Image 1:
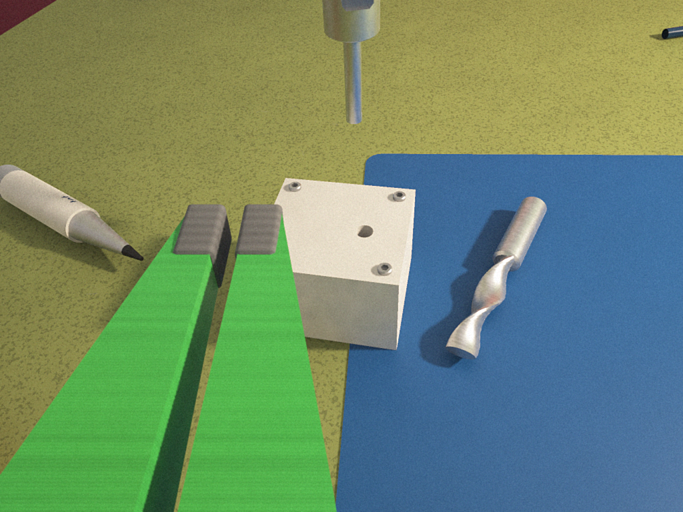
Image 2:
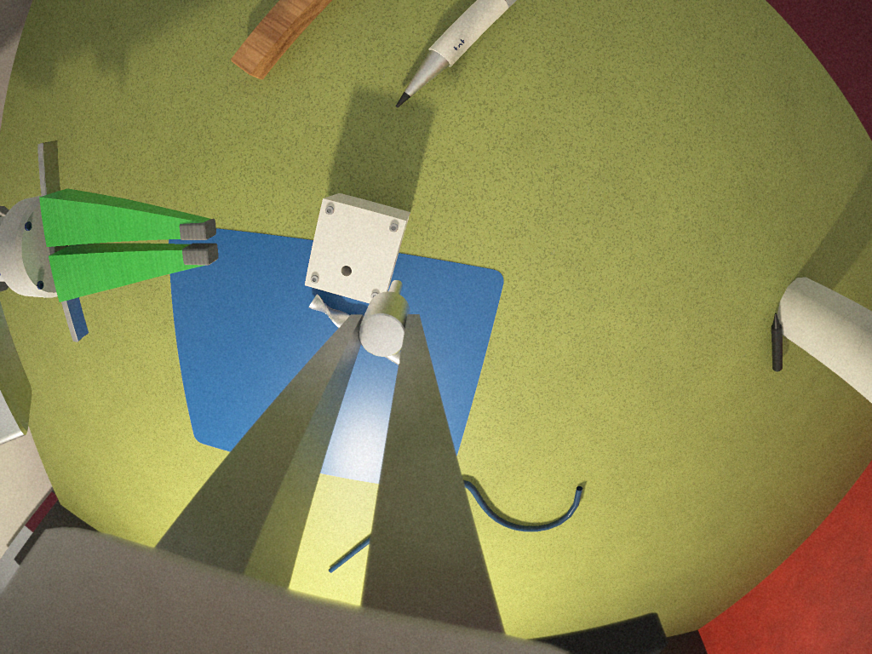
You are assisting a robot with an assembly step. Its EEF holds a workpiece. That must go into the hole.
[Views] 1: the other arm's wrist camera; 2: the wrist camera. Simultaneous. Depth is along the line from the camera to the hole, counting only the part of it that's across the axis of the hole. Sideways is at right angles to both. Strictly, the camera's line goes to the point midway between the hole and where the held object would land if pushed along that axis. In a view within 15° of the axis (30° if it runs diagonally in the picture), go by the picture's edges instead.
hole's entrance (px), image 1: [364, 231]
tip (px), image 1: [354, 119]
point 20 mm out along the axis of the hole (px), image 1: [363, 188]
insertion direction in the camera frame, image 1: [0.06, 0.68, 0.73]
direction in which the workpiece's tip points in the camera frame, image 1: [0.04, 0.67, 0.74]
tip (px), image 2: [396, 285]
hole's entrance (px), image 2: [346, 270]
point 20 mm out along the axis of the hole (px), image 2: [338, 281]
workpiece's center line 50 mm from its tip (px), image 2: [383, 329]
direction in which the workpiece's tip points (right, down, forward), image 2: [0.01, -0.40, 0.91]
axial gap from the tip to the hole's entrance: 26 mm
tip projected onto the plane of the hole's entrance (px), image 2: [401, 271]
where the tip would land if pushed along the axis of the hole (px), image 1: [356, 176]
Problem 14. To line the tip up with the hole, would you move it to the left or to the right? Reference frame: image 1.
right
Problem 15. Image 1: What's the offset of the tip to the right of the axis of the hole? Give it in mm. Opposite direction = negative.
-2
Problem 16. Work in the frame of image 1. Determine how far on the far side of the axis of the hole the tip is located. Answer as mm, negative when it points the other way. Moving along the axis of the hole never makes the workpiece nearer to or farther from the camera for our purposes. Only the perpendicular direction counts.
+31
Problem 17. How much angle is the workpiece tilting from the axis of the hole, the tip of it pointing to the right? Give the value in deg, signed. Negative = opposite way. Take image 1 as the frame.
-1
